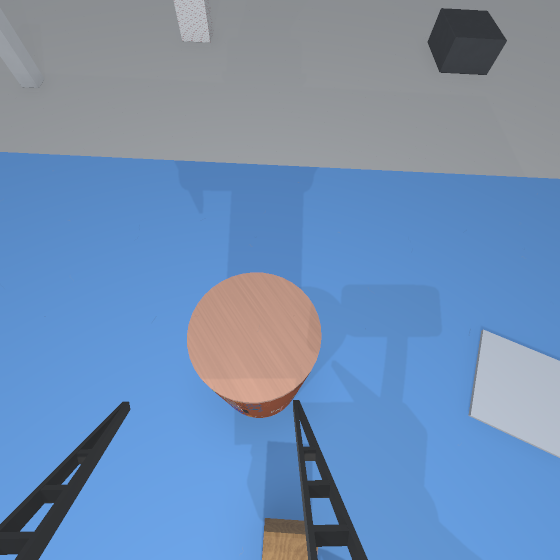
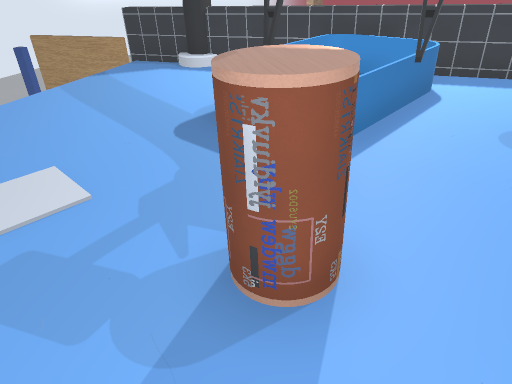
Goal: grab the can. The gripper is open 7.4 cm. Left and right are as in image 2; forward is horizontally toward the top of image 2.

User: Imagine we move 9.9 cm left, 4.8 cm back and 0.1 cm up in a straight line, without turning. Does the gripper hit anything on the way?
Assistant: Yes.
